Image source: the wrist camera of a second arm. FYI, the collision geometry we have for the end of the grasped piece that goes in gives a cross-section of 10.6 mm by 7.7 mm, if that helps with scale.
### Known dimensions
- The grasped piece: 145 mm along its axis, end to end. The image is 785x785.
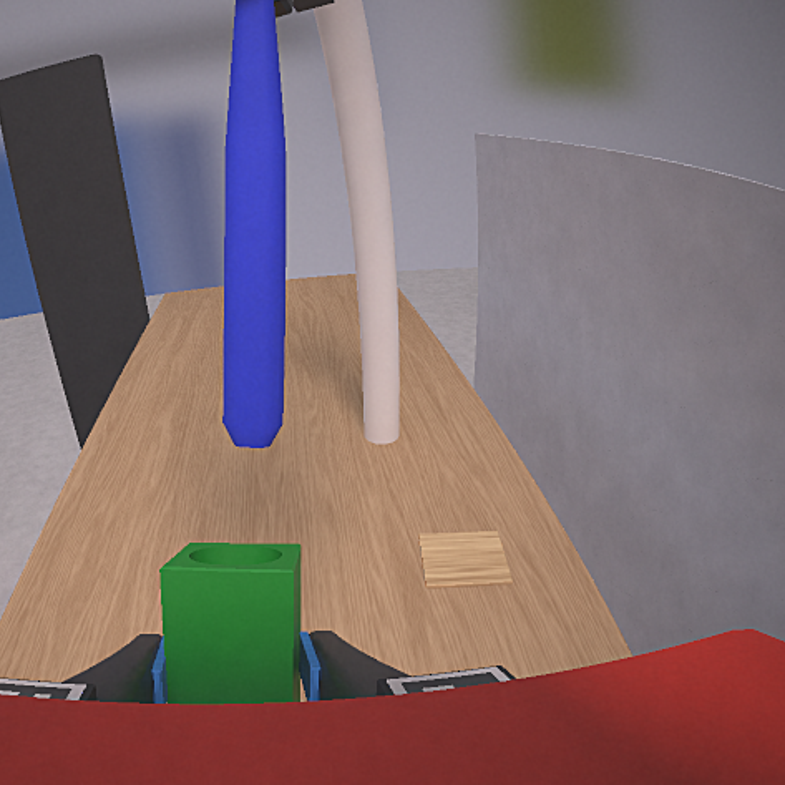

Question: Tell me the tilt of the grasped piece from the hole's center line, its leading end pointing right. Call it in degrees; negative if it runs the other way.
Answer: -2.3

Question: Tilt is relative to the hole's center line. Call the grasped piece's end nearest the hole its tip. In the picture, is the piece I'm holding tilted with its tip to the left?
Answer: Yes

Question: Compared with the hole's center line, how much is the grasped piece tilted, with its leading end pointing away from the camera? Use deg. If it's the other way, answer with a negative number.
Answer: 8.1

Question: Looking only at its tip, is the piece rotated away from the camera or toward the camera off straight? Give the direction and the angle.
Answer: Away from the camera, 8.1°
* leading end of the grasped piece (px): (252, 445)
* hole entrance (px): (235, 554)
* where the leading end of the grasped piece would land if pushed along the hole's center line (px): (254, 555)
